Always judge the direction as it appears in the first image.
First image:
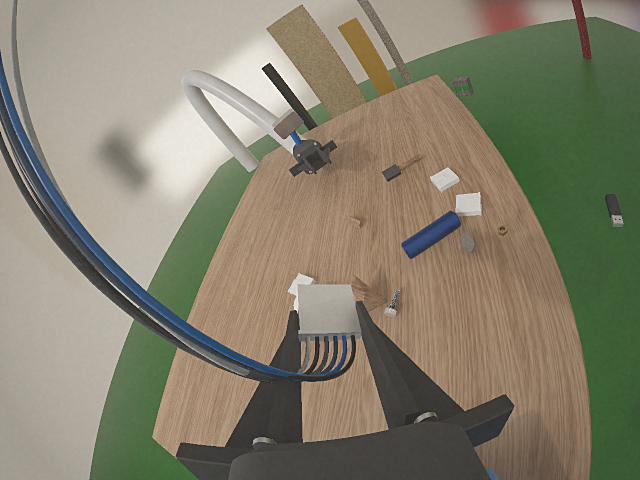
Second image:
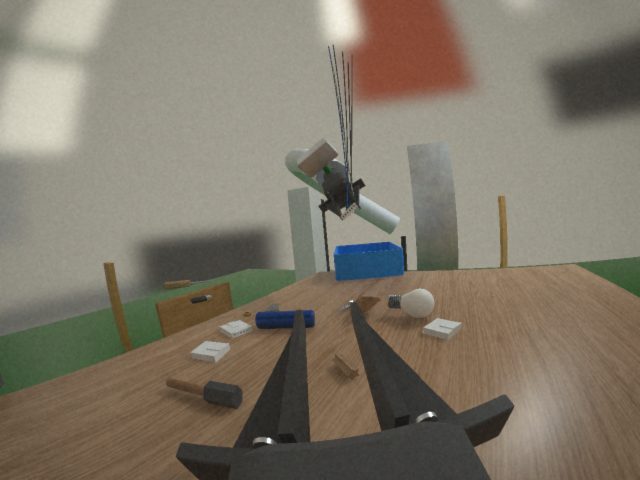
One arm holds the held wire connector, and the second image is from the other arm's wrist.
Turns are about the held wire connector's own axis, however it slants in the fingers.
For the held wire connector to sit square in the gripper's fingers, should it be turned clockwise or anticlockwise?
Anticlockwise
